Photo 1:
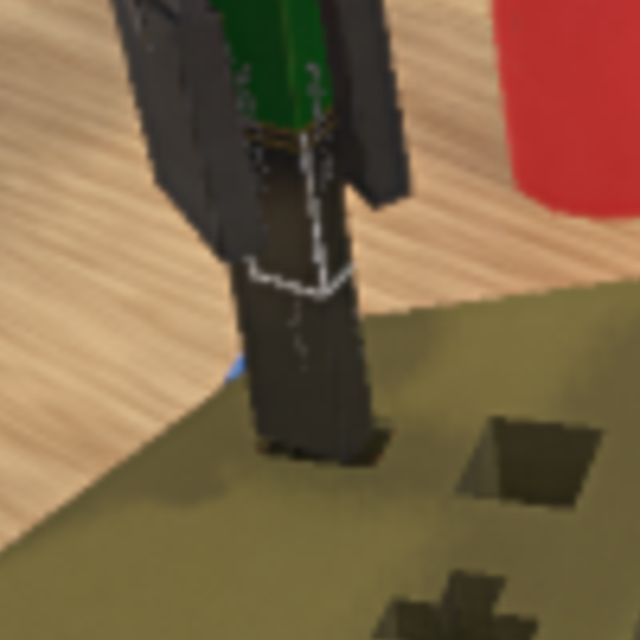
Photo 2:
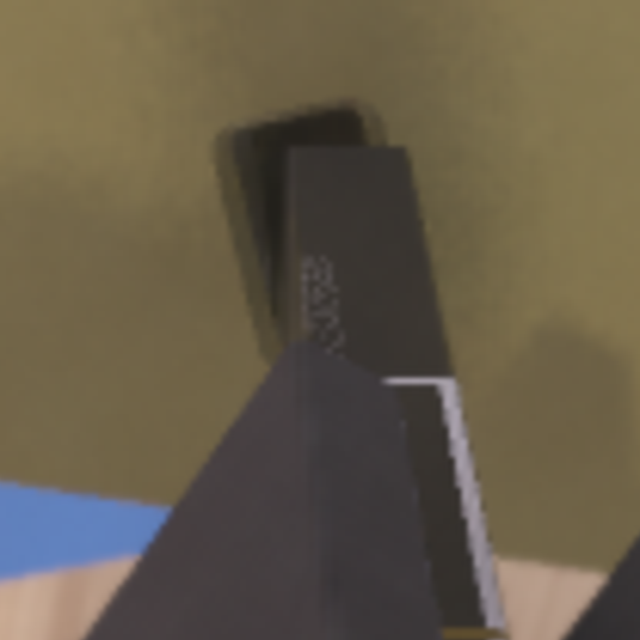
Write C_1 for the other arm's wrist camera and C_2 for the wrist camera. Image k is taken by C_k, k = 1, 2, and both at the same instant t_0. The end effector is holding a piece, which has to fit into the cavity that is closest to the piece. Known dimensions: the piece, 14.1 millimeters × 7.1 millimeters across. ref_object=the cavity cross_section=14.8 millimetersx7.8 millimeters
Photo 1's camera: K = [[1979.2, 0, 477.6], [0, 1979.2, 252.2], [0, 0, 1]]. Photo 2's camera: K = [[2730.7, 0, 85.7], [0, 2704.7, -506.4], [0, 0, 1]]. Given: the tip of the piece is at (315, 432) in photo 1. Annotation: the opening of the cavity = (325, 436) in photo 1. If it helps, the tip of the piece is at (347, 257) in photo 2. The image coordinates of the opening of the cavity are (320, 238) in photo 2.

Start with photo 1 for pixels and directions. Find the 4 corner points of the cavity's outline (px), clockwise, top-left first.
(283, 410), (390, 423), (368, 462), (260, 449)
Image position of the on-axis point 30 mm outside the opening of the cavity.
(285, 241)
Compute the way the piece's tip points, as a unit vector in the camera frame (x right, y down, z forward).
[0.07, 0.82, 0.57]
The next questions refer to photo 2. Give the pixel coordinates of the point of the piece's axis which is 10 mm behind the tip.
(359, 345)
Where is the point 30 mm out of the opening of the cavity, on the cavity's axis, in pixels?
(365, 559)
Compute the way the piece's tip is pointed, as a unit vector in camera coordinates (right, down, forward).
[0.03, -0.20, 0.98]
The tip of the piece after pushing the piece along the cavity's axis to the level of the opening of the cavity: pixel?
(344, 243)
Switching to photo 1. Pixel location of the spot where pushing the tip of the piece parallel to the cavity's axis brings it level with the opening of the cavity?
(317, 442)
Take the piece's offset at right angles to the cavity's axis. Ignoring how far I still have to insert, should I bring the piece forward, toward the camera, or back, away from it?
I should bring it back.
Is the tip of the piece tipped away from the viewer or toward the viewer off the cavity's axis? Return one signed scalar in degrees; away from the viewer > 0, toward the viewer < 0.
1
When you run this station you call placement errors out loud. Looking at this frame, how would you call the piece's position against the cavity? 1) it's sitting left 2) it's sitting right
1
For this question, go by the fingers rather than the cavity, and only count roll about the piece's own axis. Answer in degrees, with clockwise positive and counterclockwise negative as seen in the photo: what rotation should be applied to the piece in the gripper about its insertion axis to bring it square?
+32°
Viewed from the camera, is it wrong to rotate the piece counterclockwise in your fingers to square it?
Yes
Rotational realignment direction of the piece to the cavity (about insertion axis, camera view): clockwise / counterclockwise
counterclockwise
